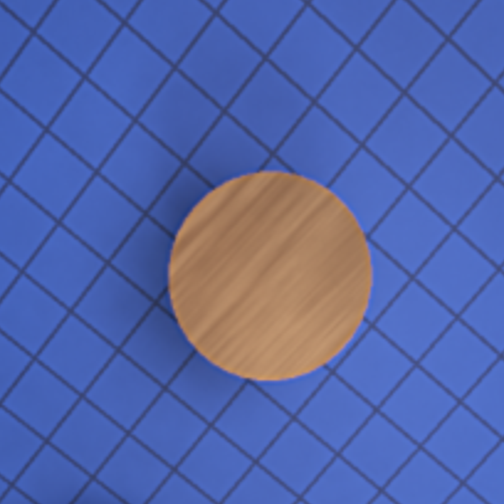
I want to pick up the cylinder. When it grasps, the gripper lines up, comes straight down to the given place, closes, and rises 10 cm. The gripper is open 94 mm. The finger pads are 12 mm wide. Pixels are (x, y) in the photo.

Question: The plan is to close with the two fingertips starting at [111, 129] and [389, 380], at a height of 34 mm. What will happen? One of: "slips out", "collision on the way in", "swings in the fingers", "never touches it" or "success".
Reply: success
